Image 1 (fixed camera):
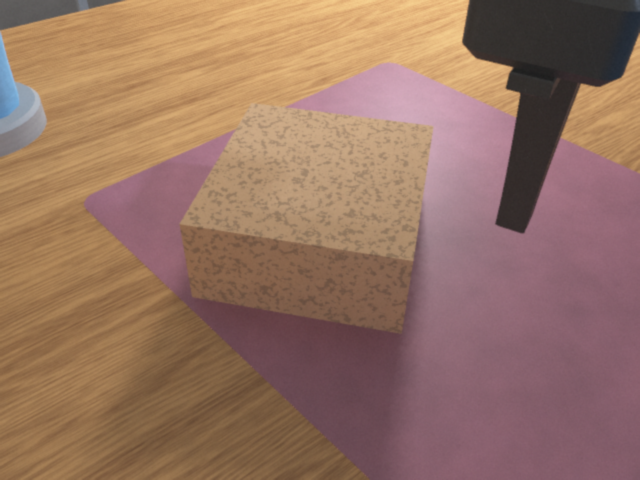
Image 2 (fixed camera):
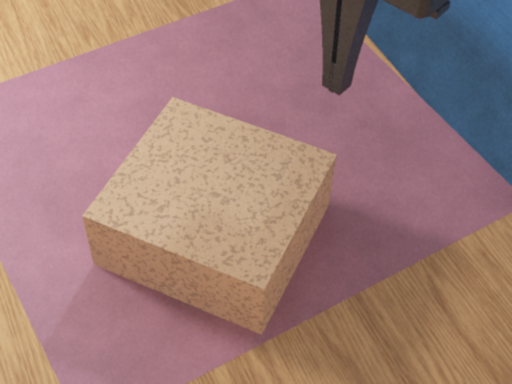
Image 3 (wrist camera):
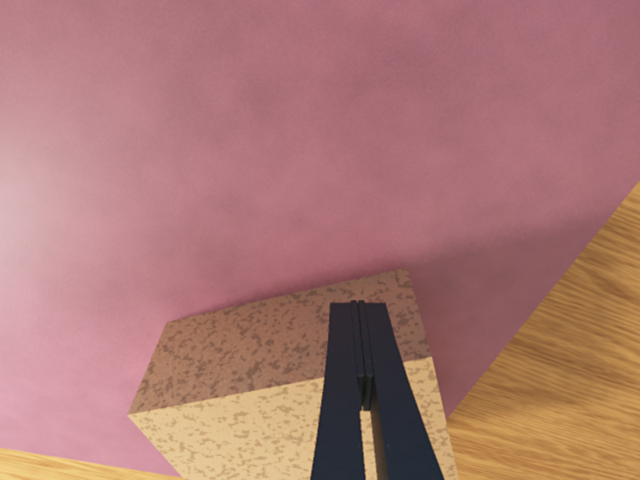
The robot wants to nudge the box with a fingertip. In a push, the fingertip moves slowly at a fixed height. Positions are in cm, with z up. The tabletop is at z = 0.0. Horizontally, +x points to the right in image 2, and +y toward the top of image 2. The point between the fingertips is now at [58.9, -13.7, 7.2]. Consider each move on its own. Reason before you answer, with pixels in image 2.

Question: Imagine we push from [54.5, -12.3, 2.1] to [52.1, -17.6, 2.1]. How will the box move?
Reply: Center of mass: [214, 209]
Path: [271, 123] to [238, 176]
Looking along the push, its line passes 0.1 cm right of the center of mass.
That leaves almost no lever to turn it.
Answer: It slides along with almost no turn.

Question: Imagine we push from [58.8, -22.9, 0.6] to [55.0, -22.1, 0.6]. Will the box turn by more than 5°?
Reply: Center of mass: [214, 209]
Path: [334, 249] to [279, 239]
The line of the push goes through the center of mass.
That leaves almost no lever to turn it.
Answer: No

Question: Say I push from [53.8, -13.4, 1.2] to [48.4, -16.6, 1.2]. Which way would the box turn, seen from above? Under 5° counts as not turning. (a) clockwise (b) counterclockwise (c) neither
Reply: Center of mass: [214, 209]
Path: [261, 141] to [187, 172]
Looking along the push, its line passes 5.1 cm right of the center of mass.
Pushing on the right turns it counterclockwise.
Answer: b
